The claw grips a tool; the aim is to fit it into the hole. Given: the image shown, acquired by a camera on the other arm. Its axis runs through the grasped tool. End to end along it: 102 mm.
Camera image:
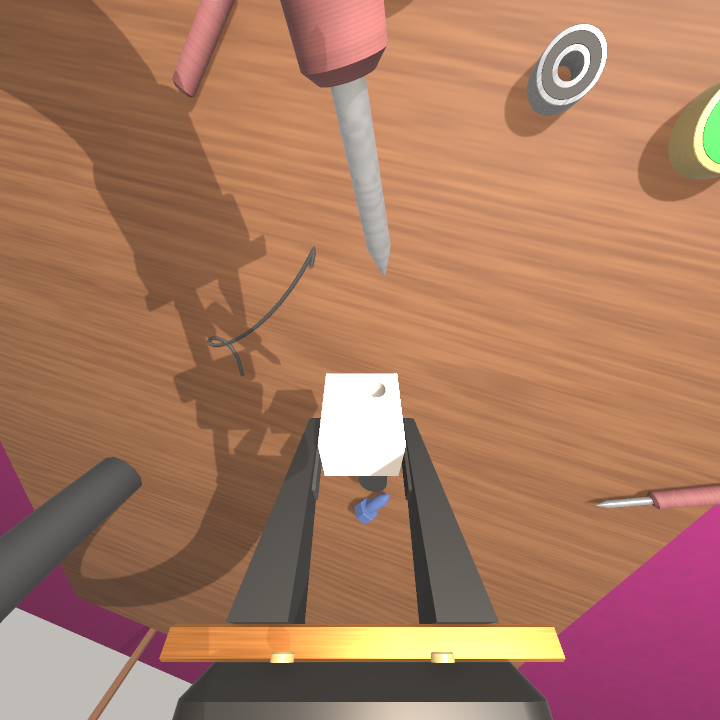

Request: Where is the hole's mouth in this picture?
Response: (376, 387)
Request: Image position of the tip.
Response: (384, 274)
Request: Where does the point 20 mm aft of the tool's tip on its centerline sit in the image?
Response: (369, 198)
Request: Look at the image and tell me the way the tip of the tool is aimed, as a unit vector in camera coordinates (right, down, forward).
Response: [0.22, 0.56, 0.80]
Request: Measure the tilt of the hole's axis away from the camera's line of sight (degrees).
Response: 38
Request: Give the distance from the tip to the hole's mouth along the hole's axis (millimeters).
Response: 49.8
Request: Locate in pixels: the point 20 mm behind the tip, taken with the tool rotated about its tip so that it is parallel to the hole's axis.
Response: (389, 189)
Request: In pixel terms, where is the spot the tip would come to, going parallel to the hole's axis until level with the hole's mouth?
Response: (376, 389)
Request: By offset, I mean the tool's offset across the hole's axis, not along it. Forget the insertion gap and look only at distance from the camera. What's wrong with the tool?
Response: Too close to the camera.
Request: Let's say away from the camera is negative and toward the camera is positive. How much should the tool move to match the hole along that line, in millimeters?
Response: -1.2 mm
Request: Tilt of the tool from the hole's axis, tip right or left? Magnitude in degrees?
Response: 12° right
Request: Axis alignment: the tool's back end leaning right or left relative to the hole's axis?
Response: left
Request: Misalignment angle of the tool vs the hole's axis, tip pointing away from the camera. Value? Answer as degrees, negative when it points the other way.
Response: 11
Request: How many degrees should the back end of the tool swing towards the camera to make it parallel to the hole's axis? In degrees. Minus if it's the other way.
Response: -11
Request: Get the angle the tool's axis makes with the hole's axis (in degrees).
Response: 16
